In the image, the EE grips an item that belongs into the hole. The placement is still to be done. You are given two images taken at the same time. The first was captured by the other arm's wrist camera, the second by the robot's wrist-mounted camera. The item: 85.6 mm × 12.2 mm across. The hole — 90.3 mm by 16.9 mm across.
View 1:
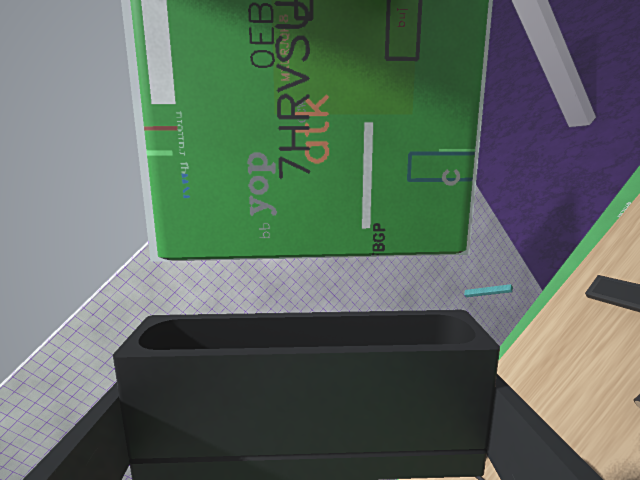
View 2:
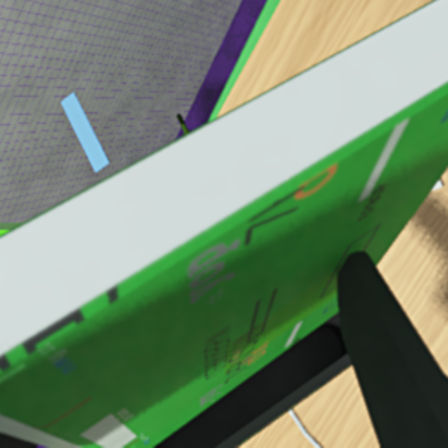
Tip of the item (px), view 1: (314, 252)
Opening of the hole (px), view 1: (309, 330)
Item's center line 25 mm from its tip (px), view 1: (314, 161)
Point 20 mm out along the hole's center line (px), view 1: (308, 261)
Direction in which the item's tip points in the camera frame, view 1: [0.00, 0.97, 0.24]
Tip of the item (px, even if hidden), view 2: (237, 358)
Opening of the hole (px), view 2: (240, 393)
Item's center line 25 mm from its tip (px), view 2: (240, 339)
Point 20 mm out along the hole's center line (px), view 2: (243, 383)
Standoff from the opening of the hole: 20.3 mm
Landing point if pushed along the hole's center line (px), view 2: (234, 369)
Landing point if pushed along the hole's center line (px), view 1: (315, 319)
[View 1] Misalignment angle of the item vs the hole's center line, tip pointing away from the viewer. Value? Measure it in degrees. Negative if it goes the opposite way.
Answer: -1
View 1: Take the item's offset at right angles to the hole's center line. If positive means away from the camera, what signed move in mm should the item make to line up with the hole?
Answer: -6.7 mm
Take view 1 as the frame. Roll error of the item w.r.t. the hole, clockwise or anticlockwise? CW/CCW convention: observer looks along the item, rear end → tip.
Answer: Anticlockwise
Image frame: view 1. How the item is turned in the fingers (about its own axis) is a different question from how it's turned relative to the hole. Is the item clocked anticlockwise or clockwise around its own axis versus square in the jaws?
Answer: Anticlockwise
